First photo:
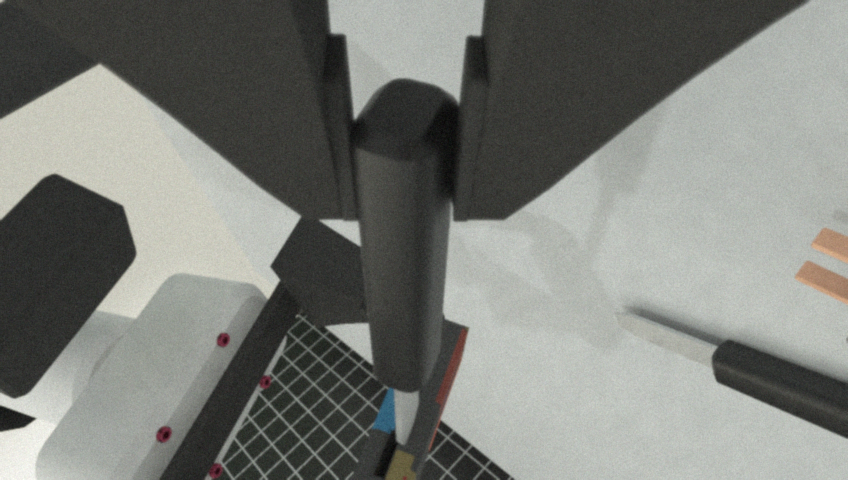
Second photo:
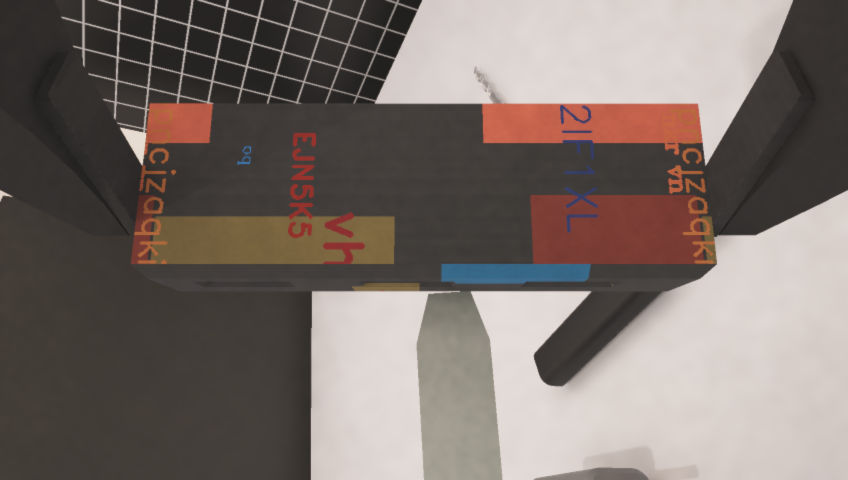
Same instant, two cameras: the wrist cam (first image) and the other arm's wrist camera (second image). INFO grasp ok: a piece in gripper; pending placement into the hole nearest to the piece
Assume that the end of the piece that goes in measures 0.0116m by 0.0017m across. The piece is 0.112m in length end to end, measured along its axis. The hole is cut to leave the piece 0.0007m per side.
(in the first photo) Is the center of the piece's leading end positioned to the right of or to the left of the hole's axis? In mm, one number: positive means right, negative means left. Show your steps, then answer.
Leading end at (407, 433), hole at (387, 452)
Gap along the axis ≈ 0.8 mm
Pushed straight in, it lands at (407, 434)
Its miss has a component of 19.4 px right
Scale that way ≈ 3.63 px/mm
Offset = 19.4 / 3.63 = 5.3 mm
Answer: 5.3
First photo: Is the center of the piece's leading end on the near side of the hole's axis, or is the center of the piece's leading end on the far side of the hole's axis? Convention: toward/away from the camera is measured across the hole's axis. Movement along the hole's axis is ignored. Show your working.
The first photo: leading end at (407, 433), hole at (387, 452)
The second photo: leading end at (449, 292), hole at (408, 284)
Let g be the gap along the axis, d the offset away from the first photo's camera, and s the offset to the right in the first photo
s ≈ 5.3 mm
In the first photo it looks 4.8 mm out along the axis: 0.27 g + 0.96 d - 0.06 s = 4.8
In the second photo it looks 1.3 mm out along the axis: 0.99 g - 0.06 d + 0.15 s = 1.3
Solving: g = 0.8 mm, d = 5.1 mm
Answer: far side
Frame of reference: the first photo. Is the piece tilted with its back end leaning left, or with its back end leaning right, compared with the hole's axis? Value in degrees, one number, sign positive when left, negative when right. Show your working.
Leading end at (407, 433)
50 mm back along its center line: (407, 343)
If it were straight, that would be at (412, 359)
The difference has a component of 6.1 px left
At about 4.75 px/mm, that's 6.1 / 4.75 = 1.3 mm
Its back end leans asin(1.3 / 50) = 1° that way, so its leading end points right
Answer: 1
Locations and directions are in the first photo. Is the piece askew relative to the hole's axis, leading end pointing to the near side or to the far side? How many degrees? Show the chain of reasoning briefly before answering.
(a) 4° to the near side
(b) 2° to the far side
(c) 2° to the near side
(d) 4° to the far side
If it were straight, the piece would be seen about 17° from end-on
It's seen about 21° from end-on
Its back end leans 21 - 17 = 4° to the far side, so its leading end points to the near side
Answer: a
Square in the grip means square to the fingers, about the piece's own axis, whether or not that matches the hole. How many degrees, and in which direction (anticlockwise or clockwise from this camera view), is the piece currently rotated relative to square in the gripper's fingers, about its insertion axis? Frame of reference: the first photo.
21°, clockwise
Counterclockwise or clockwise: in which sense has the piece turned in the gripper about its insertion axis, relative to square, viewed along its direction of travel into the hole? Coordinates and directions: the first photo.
Clockwise
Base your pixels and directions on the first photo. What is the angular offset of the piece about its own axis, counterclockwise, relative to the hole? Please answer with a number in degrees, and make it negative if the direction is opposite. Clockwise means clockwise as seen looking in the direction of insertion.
0
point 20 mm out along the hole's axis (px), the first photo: (387, 429)
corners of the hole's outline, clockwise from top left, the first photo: (391, 428), (401, 432), (383, 478), (373, 473)
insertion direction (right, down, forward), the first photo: [-0.04, 0.58, 0.82]
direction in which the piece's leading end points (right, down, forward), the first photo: [-0.02, 0.63, 0.77]
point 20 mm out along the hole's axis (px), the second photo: (407, 417)
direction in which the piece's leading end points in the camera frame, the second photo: [-0.06, -0.96, 0.28]
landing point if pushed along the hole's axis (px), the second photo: (449, 287)
